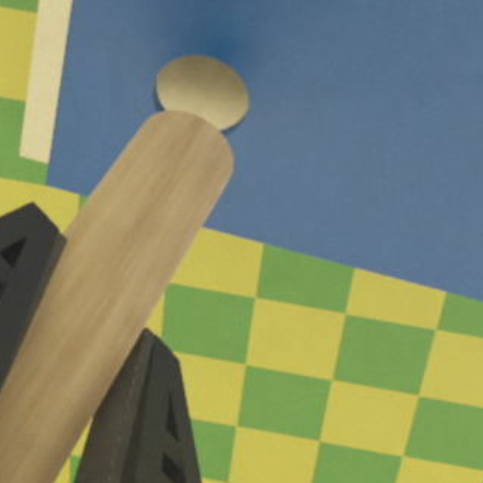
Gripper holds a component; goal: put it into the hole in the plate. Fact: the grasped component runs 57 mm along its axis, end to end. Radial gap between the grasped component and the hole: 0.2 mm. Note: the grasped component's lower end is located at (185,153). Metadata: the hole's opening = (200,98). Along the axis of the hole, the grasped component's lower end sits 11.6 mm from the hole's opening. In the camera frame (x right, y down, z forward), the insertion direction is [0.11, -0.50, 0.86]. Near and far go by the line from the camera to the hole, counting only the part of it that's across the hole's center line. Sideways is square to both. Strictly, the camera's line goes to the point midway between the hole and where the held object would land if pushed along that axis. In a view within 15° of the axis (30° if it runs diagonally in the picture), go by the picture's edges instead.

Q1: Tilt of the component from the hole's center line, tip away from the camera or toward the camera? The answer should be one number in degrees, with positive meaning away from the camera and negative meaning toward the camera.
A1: -5.9
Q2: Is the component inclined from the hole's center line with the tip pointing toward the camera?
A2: Yes
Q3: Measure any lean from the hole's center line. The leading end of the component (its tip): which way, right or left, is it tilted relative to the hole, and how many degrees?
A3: Right, 7.9°
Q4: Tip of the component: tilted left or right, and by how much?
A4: Right by 7.9°
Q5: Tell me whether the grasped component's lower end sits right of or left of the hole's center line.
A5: Right
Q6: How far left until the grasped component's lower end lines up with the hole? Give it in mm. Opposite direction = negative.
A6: +0.7
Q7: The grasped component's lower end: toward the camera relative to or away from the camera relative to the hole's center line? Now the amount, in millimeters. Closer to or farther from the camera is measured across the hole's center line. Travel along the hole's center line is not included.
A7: Away, 0.5 mm
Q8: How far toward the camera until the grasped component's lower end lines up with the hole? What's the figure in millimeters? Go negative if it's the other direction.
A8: +0.5
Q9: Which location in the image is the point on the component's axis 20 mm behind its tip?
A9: (113,263)
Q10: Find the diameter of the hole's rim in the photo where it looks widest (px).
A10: 98 px
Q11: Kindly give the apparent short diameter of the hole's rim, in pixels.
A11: 83 px
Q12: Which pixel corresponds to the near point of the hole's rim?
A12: (215,59)
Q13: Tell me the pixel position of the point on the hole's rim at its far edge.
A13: (185,136)
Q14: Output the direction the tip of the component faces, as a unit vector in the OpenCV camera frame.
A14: [0.27, -0.52, 0.81]
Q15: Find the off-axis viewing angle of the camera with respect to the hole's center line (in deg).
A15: 31.4°
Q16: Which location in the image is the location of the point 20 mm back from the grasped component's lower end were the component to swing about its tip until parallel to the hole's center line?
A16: (144,260)
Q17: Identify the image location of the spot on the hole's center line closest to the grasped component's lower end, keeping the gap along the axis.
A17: (180,147)
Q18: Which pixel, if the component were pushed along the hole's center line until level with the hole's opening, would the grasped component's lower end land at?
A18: (204,104)
